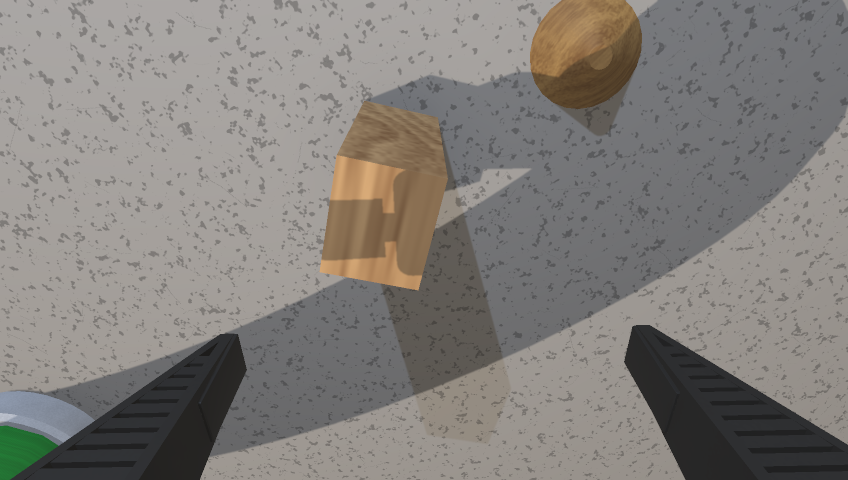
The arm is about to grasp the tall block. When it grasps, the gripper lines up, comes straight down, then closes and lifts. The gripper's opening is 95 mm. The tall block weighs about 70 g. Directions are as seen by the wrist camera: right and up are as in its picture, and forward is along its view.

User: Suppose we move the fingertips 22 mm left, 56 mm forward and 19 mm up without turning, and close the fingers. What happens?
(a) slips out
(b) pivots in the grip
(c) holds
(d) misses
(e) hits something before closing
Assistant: c

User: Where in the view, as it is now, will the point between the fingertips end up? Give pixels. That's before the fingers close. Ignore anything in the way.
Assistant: (371, 260)

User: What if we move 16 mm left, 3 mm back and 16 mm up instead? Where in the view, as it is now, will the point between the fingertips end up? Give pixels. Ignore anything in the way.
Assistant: (368, 283)

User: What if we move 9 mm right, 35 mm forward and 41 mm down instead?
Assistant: (462, 450)

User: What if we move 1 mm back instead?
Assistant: (435, 348)

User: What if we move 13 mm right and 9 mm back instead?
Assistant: (492, 357)

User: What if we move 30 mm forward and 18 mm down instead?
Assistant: (434, 383)

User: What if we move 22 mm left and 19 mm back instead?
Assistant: (332, 369)

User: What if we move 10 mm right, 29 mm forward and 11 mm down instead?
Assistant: (465, 361)
